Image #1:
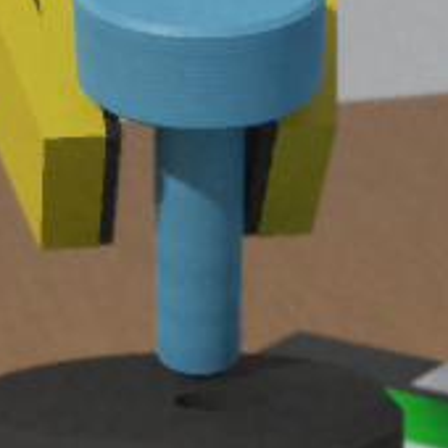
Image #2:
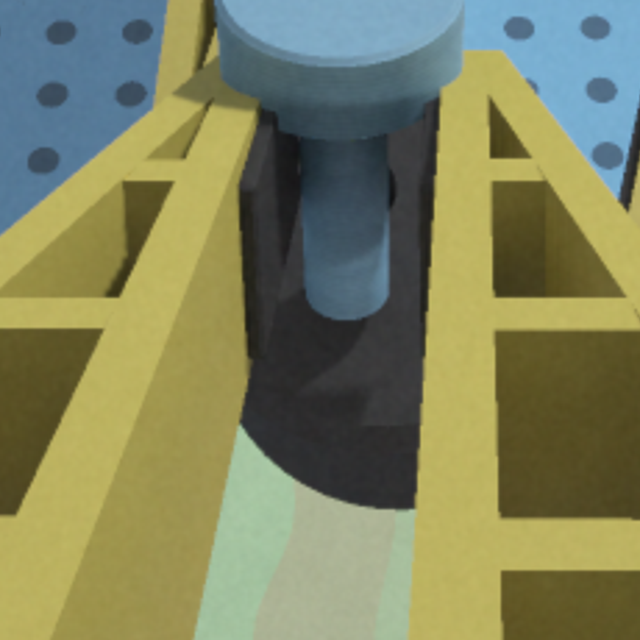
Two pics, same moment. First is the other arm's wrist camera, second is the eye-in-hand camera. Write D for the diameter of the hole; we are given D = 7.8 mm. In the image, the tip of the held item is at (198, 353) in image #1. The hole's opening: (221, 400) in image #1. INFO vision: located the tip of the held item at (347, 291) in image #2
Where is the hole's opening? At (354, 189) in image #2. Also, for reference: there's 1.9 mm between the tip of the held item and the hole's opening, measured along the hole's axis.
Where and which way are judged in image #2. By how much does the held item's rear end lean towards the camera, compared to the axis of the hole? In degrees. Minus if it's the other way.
-22
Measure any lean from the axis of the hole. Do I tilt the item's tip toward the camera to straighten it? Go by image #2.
No.
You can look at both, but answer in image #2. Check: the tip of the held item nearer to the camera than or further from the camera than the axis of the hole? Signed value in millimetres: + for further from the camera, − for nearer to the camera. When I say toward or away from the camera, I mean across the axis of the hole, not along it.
-10.1
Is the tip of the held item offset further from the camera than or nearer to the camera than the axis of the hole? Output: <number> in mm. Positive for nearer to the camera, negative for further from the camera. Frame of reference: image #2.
10.1
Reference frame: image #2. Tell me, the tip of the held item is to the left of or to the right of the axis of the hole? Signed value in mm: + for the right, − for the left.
-2.7
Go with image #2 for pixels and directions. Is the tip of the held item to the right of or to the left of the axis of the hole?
left
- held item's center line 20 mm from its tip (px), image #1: (199, 145)
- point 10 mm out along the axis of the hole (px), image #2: (344, 144)
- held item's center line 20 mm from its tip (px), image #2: (343, 119)
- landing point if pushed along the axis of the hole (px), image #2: (349, 299)
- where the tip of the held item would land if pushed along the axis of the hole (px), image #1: (199, 374)
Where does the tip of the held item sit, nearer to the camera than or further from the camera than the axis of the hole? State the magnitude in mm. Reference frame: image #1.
10.2 mm further
